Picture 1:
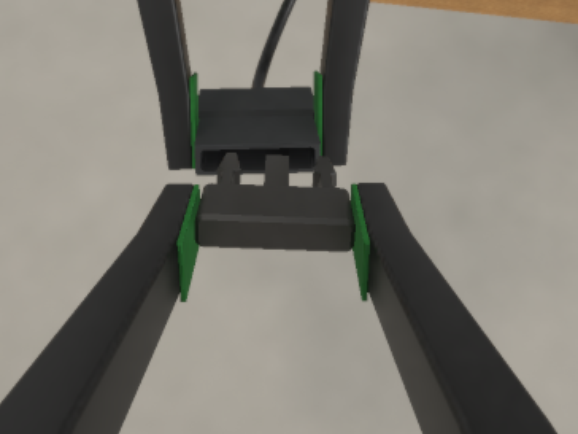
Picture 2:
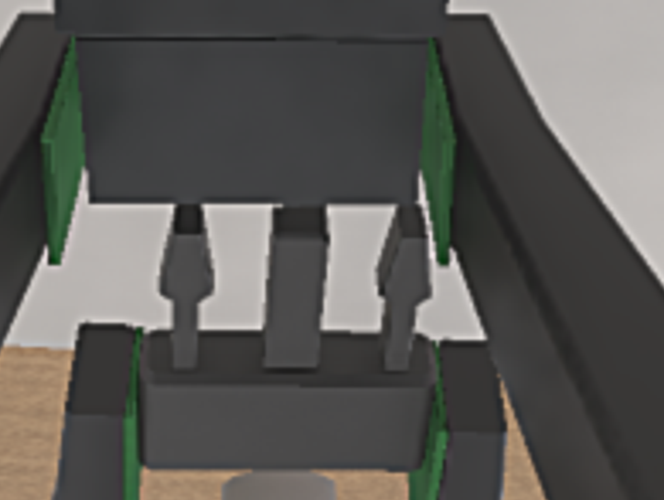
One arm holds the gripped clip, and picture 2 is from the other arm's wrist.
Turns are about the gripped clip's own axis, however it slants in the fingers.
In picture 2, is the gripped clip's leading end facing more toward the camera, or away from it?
Toward
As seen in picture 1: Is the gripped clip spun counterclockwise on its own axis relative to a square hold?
No
